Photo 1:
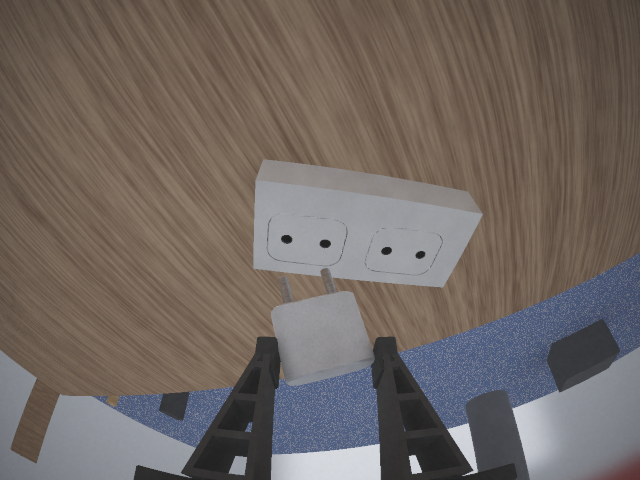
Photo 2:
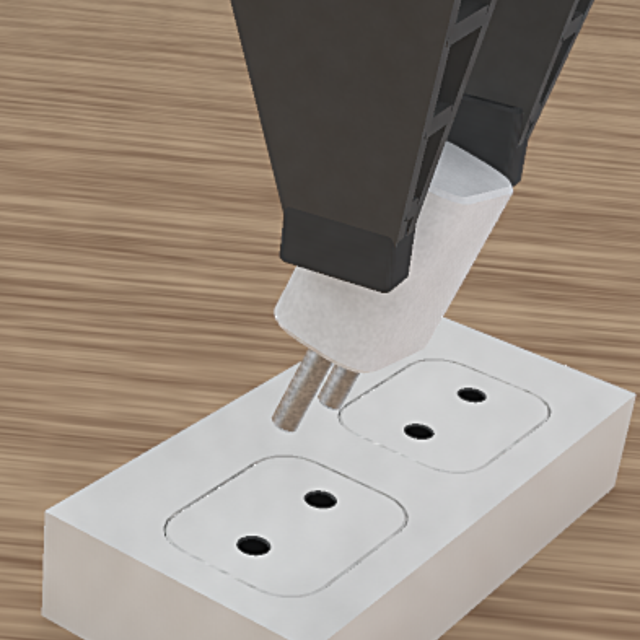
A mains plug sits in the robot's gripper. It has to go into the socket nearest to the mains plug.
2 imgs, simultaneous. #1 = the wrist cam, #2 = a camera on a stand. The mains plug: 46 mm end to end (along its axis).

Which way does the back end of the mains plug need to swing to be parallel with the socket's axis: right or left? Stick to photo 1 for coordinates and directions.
Left
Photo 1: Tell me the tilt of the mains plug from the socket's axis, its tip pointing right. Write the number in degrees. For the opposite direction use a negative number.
-16
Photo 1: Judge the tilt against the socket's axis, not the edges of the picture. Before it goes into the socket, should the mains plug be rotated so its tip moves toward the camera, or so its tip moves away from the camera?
It should be rotated so its tip moves away from the camera.
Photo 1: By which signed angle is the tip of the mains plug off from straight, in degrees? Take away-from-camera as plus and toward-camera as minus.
-15°
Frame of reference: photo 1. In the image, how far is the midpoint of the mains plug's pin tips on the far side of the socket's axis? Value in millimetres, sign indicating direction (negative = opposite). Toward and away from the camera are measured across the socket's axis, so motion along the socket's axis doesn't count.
1.0
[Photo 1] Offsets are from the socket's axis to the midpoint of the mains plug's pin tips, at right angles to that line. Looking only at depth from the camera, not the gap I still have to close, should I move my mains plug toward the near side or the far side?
Toward the near side.
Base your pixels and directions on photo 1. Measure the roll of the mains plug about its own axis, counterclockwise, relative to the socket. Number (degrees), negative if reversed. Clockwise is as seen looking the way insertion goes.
8
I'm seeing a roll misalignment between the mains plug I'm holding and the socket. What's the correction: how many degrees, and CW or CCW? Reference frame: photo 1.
8° CW
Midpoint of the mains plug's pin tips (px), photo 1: (303, 274)
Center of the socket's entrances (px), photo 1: (306, 241)
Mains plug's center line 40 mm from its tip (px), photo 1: (327, 360)
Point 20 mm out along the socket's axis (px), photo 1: (304, 270)
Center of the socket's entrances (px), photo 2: (287, 522)
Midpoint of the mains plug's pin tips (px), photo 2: (306, 415)
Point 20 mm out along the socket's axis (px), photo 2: (300, 418)
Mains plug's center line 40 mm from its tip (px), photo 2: (424, 196)
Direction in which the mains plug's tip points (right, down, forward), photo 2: [-0.43, 0.81, 0.39]
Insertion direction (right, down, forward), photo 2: [-0.09, 0.84, 0.53]
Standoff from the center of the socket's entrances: 21.1 mm
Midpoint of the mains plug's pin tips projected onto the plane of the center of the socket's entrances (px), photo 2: (292, 524)
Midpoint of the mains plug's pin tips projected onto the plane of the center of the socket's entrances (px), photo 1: (305, 243)
